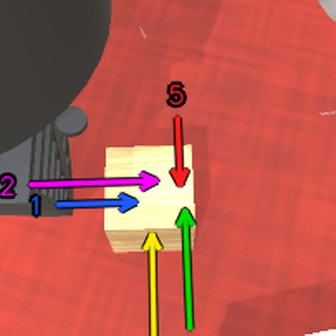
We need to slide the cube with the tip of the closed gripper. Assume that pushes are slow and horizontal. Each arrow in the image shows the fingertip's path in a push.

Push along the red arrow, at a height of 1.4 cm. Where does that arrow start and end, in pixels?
From [177, 118] to [180, 183]

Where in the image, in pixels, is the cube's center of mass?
[151, 201]

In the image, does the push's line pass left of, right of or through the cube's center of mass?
Right of it

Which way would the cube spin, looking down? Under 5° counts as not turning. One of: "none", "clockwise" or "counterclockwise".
clockwise
